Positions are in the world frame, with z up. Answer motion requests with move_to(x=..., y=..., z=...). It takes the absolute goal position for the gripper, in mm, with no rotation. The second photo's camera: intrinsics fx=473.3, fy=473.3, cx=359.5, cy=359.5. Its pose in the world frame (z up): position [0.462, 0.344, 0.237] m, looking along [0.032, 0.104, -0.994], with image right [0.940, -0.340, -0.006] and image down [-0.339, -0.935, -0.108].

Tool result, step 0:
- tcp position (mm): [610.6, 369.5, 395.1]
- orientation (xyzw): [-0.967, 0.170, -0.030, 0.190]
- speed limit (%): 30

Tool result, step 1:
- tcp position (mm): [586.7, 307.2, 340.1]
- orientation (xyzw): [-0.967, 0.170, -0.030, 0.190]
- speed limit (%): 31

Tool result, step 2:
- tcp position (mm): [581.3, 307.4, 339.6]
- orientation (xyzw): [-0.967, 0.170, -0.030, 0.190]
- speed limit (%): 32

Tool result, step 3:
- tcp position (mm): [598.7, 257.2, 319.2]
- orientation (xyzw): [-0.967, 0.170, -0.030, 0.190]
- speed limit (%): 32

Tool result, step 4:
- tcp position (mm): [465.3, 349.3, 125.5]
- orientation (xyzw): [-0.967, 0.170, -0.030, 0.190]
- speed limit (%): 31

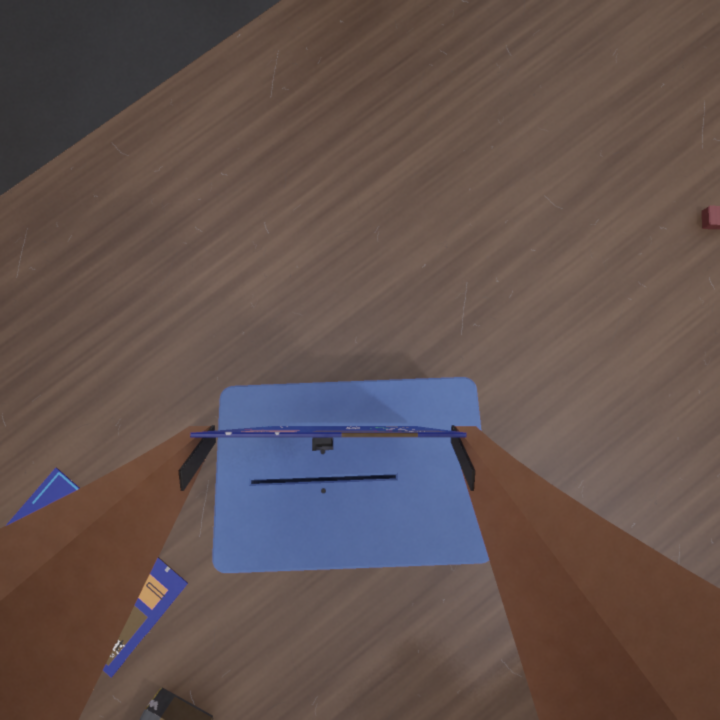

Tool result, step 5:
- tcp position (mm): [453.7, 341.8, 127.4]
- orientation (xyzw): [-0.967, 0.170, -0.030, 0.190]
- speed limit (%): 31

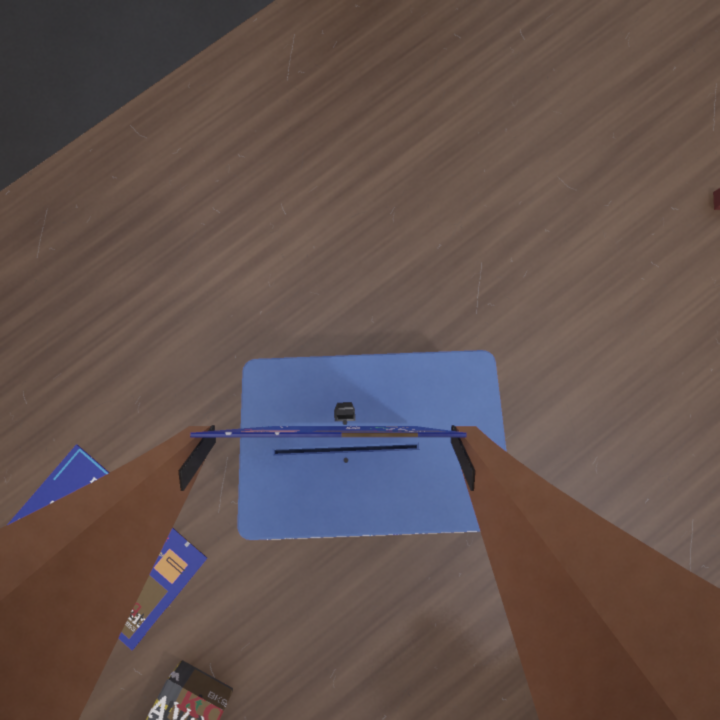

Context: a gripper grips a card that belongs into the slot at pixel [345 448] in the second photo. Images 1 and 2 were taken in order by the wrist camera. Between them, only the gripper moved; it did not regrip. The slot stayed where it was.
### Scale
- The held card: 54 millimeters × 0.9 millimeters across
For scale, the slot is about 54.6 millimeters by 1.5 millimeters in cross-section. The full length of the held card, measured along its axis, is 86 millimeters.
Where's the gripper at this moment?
[453.7, 341.8, 127.4]
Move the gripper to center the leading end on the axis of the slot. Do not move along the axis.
move_to(x=451.8, y=334.6, z=128.7)
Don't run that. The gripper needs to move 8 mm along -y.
move_to(x=453.7, y=333.8, z=127.4)
